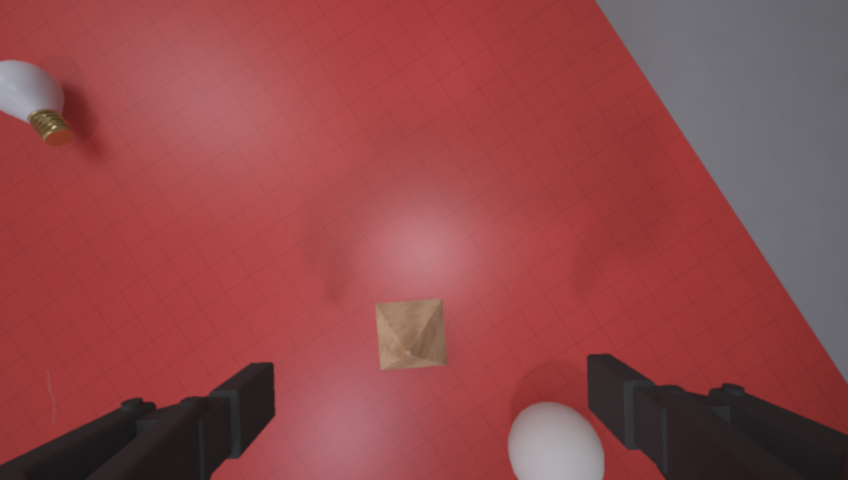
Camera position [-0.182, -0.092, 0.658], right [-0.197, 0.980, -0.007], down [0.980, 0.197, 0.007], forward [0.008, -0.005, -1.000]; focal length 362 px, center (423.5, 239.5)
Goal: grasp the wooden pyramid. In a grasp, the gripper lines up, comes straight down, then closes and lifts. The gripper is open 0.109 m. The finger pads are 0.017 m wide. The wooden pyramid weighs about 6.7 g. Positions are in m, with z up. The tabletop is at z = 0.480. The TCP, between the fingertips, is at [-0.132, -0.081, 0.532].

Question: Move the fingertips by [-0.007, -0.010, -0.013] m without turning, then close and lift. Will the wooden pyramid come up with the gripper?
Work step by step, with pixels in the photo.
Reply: Open fingertips: [266, 352] and [549, 345]
Their height above the table: 0.039 m
Way in: clear.
Between the pads: nothing. They close 0.010 m short of it.
Answer: No.

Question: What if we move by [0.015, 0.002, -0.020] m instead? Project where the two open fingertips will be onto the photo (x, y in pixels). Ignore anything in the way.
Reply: [294, 405] and [563, 398]

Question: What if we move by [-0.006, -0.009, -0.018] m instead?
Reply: [273, 350] and [547, 343]

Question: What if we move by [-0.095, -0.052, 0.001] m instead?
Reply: [180, 93] and [494, 83]

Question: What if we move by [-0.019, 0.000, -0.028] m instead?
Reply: [311, 318] and [566, 311]
